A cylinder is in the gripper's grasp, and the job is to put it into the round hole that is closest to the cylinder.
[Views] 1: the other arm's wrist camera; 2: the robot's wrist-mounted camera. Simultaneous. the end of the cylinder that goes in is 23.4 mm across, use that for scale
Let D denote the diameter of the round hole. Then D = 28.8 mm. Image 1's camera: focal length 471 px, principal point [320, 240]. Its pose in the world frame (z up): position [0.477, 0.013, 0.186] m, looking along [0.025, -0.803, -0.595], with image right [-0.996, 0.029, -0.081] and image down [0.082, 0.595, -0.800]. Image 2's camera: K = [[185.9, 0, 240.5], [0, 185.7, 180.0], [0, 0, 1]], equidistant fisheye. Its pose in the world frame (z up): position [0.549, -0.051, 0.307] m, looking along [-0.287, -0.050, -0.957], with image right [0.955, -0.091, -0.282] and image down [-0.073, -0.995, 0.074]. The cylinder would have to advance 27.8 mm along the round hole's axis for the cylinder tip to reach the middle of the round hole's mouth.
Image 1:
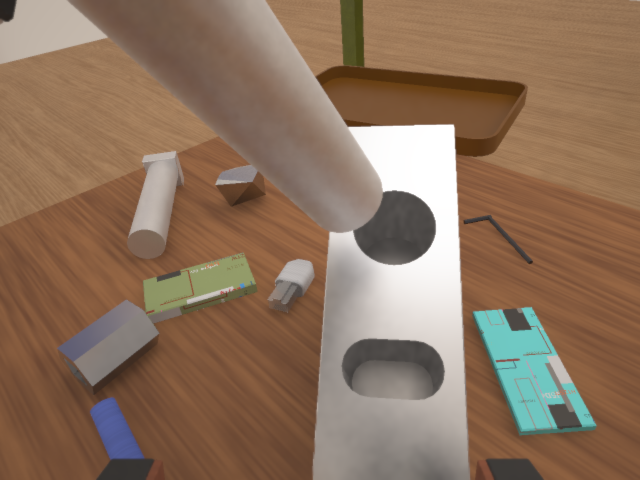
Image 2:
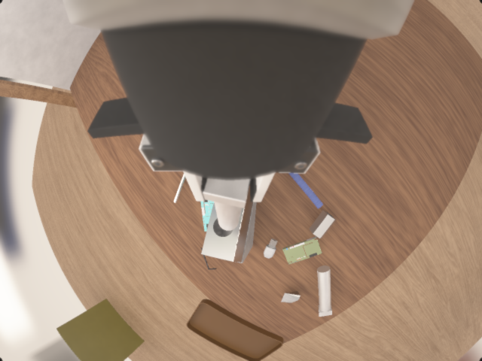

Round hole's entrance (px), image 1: [394, 226]
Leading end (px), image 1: [344, 196]
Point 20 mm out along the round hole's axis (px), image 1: [394, 199]
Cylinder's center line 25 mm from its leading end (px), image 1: [309, 155]
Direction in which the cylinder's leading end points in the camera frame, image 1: [0.40, 0.33, 0.85]
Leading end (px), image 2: [228, 220]
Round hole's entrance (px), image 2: [223, 226]
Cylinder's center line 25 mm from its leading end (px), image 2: [228, 215]
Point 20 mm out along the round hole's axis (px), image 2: [218, 222]
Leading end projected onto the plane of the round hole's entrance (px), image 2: [234, 225]
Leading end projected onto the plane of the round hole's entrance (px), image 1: [351, 233]

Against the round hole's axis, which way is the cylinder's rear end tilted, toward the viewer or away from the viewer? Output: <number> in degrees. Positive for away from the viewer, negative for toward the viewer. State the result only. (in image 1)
-1

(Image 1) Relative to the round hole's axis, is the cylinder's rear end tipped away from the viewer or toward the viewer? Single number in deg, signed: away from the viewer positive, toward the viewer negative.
-1

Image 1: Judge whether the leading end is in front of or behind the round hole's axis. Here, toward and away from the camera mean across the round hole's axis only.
In front

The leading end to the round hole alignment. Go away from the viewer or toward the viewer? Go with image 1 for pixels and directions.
Away

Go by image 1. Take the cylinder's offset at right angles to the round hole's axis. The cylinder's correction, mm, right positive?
14.9 mm

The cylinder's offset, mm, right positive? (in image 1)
-14.9 mm

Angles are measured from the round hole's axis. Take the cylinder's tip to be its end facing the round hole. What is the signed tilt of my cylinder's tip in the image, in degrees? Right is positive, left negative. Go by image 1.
16°

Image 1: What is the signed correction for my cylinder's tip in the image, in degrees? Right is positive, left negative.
-16°
